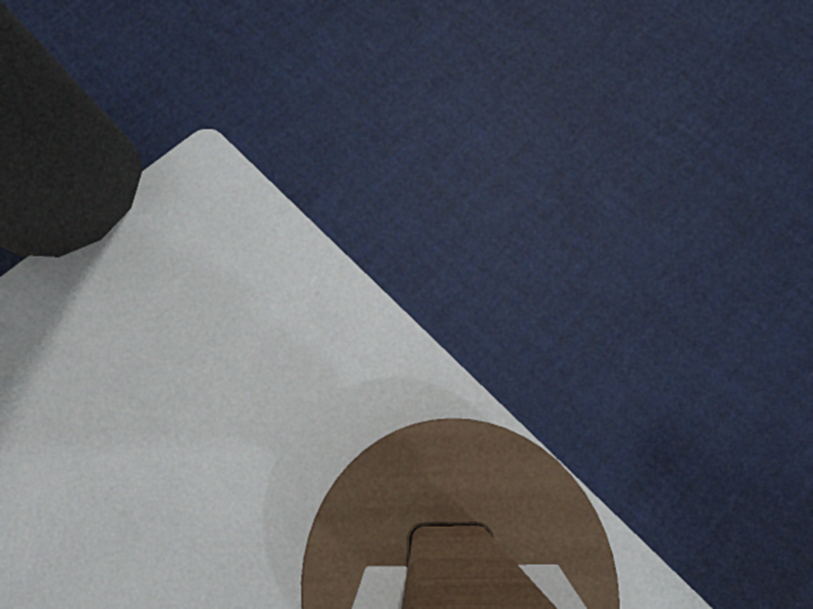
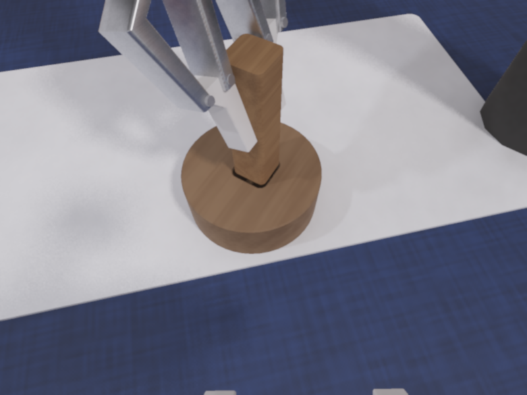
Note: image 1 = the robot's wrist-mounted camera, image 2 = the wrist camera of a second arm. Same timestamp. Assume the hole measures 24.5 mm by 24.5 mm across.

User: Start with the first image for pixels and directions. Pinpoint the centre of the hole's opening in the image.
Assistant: (451, 571)

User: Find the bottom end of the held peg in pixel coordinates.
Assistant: (452, 569)

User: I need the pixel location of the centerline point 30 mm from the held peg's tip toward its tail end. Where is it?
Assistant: (459, 597)

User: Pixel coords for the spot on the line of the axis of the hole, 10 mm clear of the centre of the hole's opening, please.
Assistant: (453, 578)

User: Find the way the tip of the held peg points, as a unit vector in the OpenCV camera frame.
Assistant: [0.04, 0.31, 0.95]

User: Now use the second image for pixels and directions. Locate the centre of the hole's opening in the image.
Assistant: (256, 167)

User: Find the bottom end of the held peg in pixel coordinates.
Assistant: (257, 166)

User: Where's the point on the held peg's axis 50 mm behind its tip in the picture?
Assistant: (254, 109)

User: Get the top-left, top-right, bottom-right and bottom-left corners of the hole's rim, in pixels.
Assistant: (249, 147), (281, 162), (262, 189), (229, 173)

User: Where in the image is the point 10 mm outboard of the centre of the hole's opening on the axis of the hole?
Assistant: (255, 158)

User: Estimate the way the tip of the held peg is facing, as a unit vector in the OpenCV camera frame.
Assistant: [0.01, 0.52, 0.85]

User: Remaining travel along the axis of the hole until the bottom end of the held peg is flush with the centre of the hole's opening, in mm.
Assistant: 2 mm

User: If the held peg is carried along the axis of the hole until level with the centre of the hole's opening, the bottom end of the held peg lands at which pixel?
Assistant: (257, 168)

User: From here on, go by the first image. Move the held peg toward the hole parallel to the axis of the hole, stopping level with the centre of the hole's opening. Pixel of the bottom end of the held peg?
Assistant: (451, 567)

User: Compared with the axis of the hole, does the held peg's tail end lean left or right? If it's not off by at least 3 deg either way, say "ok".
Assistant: ok

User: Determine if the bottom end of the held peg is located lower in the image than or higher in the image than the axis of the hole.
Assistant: Higher

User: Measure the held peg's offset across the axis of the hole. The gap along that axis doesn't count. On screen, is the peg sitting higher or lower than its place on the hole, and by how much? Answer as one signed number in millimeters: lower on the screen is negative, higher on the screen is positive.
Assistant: +1 mm

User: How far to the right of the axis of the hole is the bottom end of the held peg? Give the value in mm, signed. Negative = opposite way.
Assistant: 0
